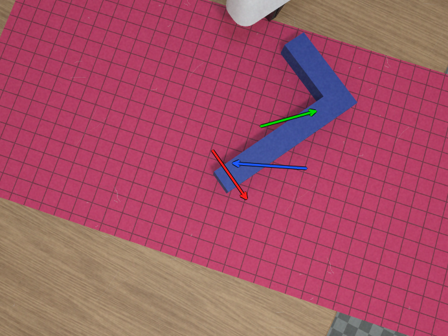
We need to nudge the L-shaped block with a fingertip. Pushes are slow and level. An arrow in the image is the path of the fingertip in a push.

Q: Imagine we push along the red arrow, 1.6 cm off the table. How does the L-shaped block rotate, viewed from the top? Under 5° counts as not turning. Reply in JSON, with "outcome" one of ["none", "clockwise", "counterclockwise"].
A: {"outcome": "counterclockwise"}

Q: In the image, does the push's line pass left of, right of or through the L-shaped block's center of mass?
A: Left of it

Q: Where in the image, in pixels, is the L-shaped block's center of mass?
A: [292, 117]

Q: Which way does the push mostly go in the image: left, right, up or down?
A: down
